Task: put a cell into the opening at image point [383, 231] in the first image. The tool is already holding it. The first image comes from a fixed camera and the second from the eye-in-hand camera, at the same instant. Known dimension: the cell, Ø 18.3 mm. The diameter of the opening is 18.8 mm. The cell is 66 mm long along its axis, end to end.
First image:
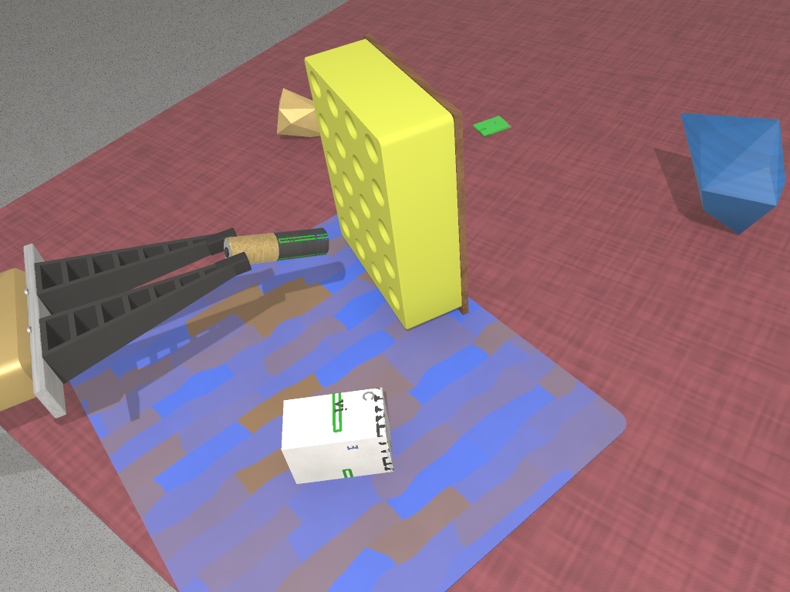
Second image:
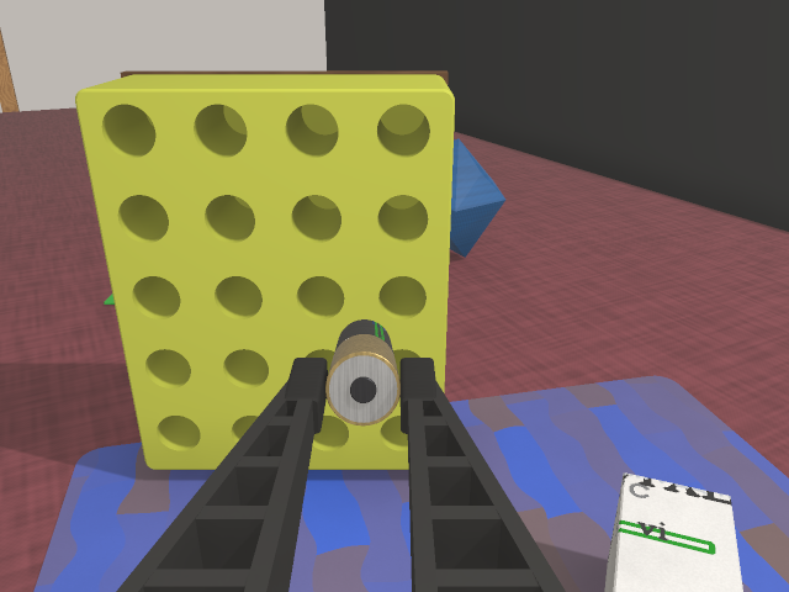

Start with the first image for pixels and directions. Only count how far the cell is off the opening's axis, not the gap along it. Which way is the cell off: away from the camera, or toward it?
away

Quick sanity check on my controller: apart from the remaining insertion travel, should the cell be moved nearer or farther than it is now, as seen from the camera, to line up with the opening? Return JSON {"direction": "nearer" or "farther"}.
{"direction": "nearer"}

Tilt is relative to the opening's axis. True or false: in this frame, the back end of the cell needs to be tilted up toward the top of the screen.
False

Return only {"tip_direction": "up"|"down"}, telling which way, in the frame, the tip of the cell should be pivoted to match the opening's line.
{"tip_direction": "up"}

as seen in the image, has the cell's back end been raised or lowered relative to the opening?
it's been raised.

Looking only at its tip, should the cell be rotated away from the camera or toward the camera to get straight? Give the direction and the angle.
Toward the camera, 15°

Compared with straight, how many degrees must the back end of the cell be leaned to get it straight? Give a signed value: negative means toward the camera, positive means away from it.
+15°

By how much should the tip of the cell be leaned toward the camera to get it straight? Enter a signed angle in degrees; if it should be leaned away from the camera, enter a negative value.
15°

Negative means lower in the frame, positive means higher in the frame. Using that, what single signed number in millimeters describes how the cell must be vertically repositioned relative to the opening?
-8 mm
